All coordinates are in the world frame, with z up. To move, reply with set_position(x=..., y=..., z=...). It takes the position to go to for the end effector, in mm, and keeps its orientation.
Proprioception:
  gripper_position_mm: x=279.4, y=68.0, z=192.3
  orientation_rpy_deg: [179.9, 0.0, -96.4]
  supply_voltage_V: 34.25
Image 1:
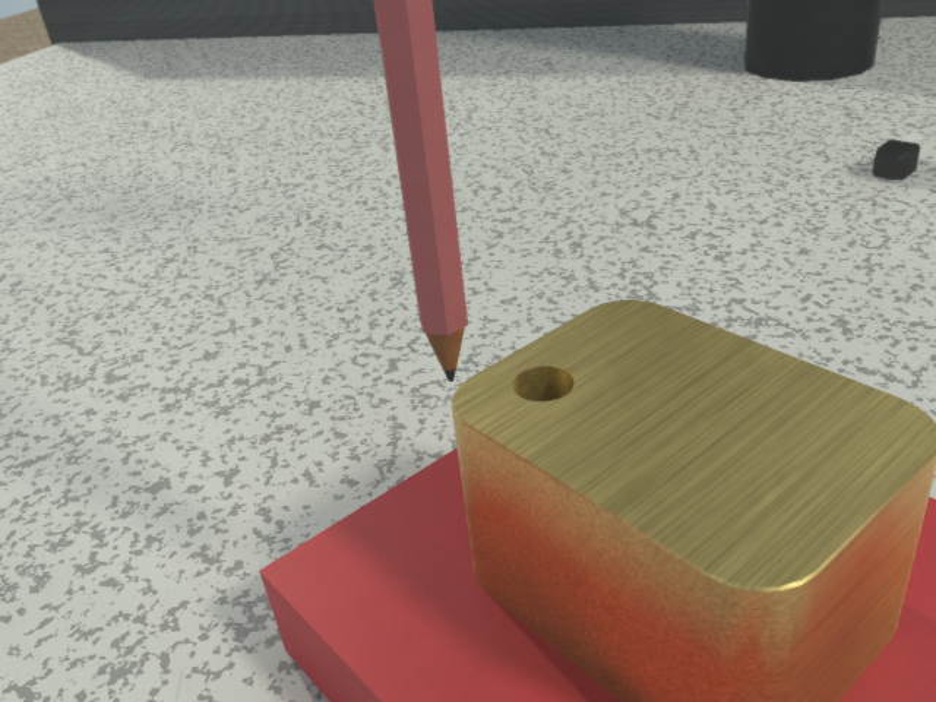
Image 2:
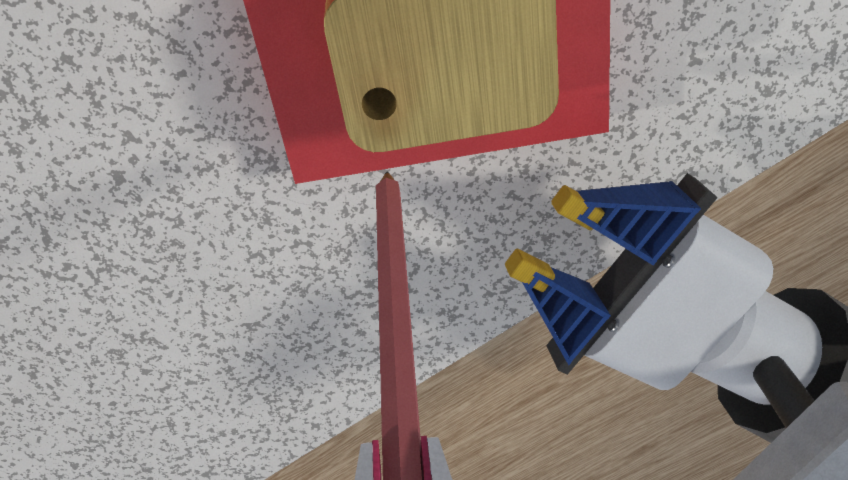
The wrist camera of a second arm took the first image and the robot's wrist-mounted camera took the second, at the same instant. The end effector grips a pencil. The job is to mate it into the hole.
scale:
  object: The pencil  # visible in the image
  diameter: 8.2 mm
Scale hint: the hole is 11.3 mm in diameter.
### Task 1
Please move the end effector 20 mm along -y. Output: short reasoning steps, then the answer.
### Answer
Now at x=279.4, y=68.0, z=192.3
Move by x=0.0, y=-20.0, z=0.0
x: 279.4 + 0.0 = 279.4
y: 68.0 - 20.0 = 48.0
z: 192.3 + 0.0 = 192.3
=> set_position(x=279.4, y=48.0, z=192.3)
